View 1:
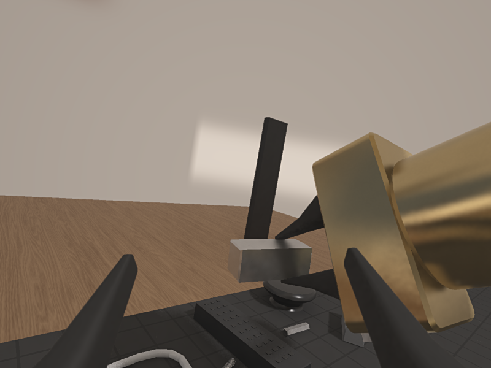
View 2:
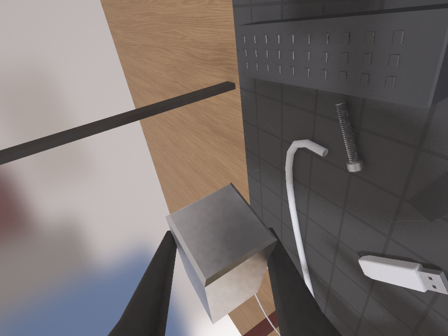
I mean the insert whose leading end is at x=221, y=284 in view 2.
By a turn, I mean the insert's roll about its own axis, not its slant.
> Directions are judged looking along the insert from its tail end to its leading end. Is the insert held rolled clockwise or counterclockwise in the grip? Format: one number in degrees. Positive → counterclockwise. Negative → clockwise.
31
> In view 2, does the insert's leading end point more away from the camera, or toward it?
away
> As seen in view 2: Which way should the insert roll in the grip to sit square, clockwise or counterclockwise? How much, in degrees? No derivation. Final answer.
clockwise, 31°
